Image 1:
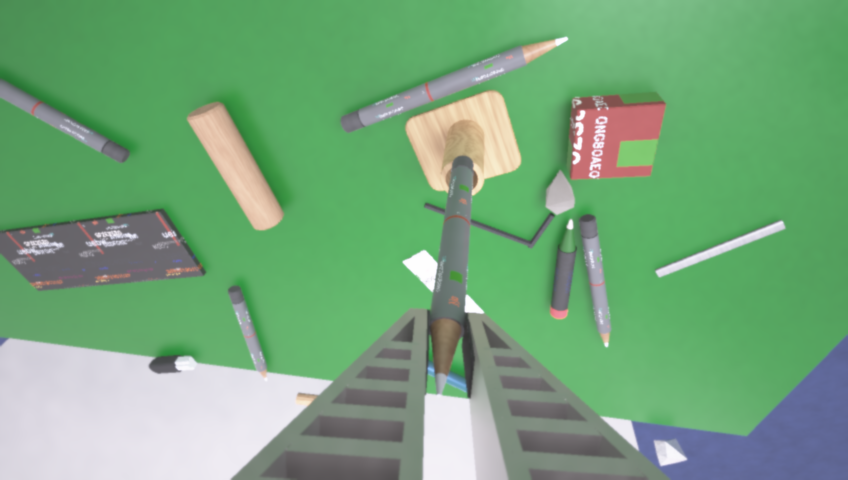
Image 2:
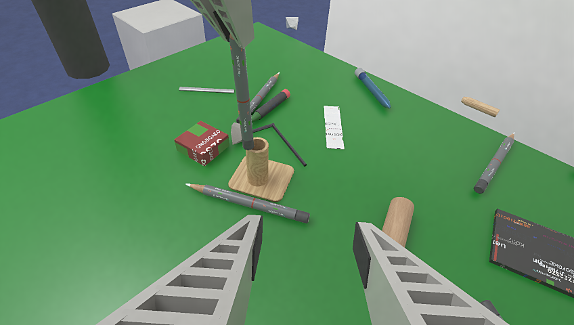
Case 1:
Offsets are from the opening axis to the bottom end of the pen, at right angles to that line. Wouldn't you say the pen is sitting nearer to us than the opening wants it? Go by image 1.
Yes

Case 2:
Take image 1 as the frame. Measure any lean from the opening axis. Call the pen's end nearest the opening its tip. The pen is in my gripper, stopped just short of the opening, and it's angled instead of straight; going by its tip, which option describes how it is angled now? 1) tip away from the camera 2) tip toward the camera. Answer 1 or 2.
1
